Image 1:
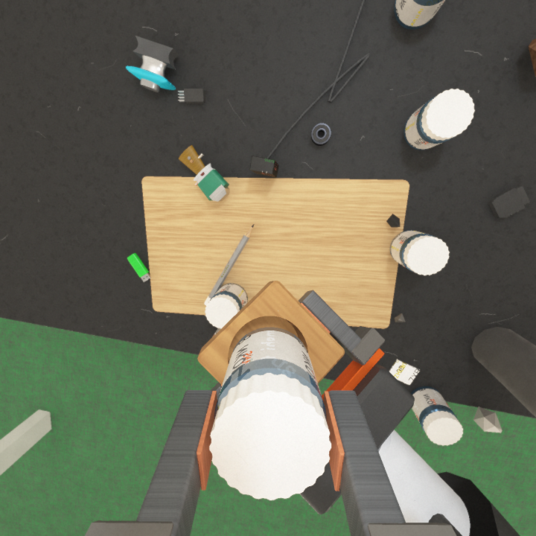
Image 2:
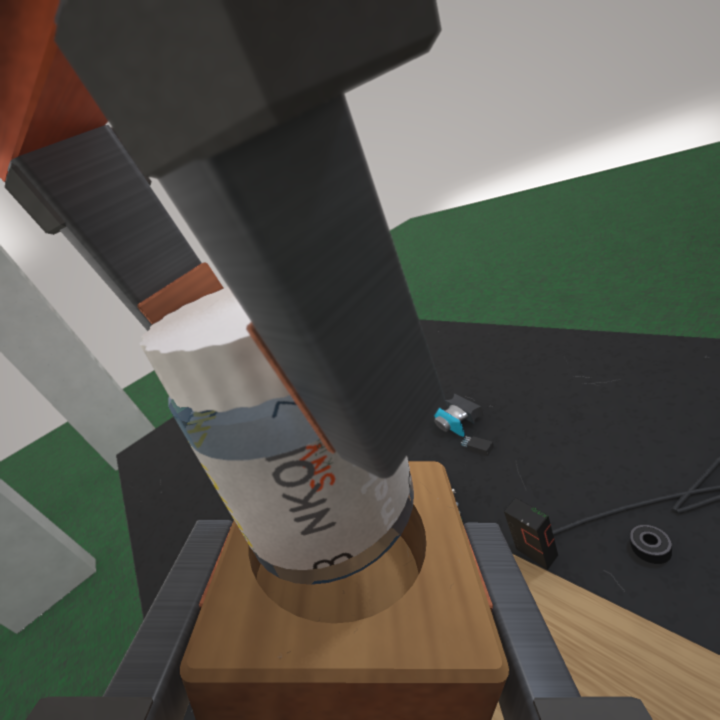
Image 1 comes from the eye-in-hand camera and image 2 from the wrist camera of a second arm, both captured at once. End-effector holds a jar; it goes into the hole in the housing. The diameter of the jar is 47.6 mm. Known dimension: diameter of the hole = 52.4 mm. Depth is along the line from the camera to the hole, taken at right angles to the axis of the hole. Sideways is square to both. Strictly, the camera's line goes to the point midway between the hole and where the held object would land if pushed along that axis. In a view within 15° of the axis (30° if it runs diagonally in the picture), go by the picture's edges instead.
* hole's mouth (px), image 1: [269, 356]
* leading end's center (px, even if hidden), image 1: [270, 363]
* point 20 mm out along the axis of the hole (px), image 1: [274, 365]
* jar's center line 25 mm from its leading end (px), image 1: [270, 387]
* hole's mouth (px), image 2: [338, 529]
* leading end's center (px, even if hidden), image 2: [333, 504]
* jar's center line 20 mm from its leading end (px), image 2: [312, 452]
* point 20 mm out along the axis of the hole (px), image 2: [338, 478]
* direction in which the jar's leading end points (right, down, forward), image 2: [0.23, 0.86, 0.45]
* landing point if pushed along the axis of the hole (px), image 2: [333, 530]
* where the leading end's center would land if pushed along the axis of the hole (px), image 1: [267, 359]

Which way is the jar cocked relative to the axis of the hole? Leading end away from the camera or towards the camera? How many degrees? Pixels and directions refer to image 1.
6° towards

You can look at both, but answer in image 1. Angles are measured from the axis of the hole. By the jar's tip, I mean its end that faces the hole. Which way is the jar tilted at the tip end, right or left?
Right

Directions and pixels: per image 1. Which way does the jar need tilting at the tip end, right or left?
Left

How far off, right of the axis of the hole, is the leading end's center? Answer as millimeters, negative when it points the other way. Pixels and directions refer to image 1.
-2

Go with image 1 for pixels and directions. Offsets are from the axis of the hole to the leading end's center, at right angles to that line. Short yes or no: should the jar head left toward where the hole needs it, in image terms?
No

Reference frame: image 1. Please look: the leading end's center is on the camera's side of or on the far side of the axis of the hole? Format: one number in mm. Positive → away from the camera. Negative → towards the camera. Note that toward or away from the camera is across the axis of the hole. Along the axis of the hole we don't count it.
1

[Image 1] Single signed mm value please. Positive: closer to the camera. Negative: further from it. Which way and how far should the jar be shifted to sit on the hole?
1
